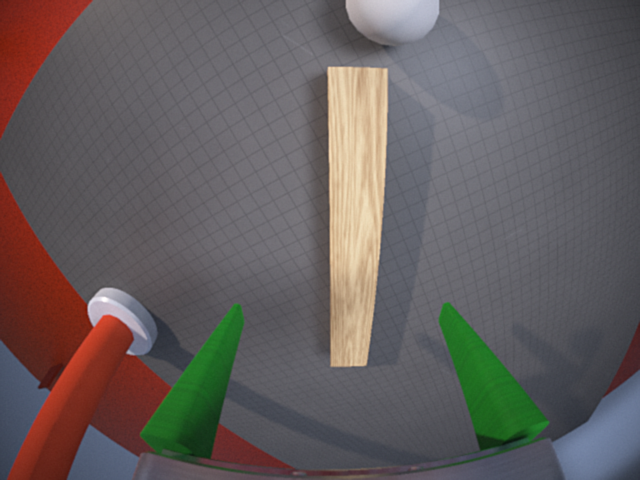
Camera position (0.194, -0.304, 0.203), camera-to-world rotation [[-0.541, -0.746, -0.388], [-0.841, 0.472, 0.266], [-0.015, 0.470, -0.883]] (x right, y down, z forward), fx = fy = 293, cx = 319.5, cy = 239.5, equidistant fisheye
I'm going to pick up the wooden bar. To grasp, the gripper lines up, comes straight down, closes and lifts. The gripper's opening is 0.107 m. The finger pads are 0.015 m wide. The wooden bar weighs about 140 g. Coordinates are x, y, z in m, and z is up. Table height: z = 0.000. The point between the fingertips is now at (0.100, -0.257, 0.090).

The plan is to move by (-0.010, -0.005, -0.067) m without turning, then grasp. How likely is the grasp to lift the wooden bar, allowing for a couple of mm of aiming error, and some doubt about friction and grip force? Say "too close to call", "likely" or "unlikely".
too close to call

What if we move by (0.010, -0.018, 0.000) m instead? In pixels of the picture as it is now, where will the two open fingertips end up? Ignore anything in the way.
(256, 286) and (465, 284)

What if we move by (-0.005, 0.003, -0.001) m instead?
(244, 320) and (437, 318)

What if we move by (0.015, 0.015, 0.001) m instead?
(205, 305) and (407, 308)

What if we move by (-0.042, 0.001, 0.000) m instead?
(287, 357) and (457, 350)
